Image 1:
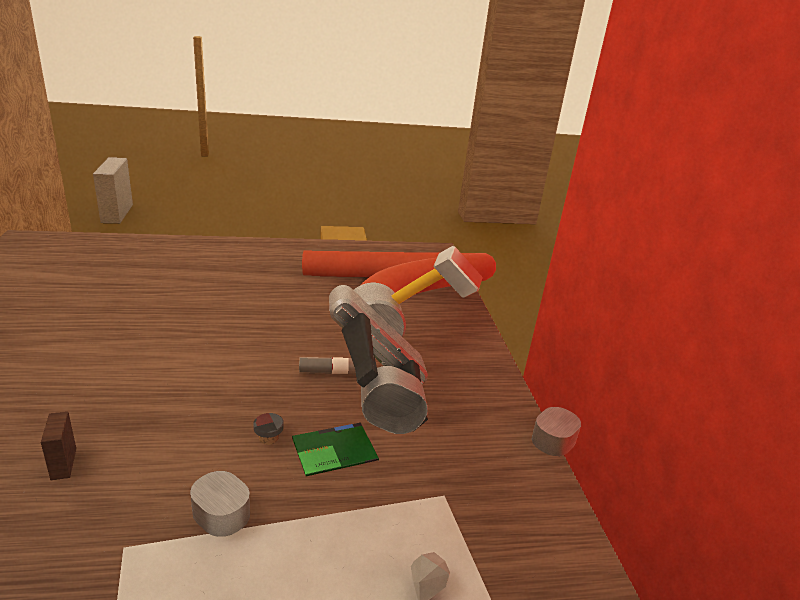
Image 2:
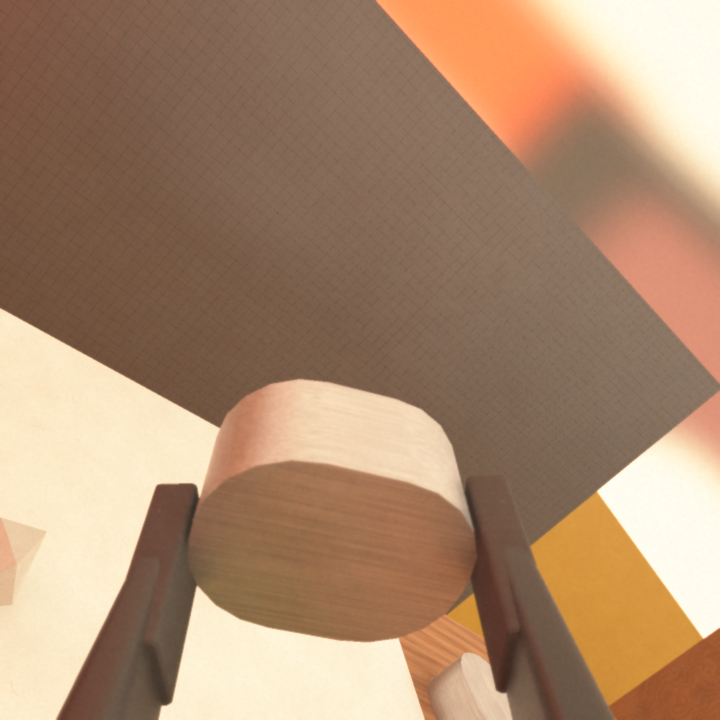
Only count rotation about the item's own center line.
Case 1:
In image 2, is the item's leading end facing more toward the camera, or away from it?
Away

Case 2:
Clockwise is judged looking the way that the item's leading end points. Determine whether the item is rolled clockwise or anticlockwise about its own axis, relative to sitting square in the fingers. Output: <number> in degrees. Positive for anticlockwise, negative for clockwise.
-17.3
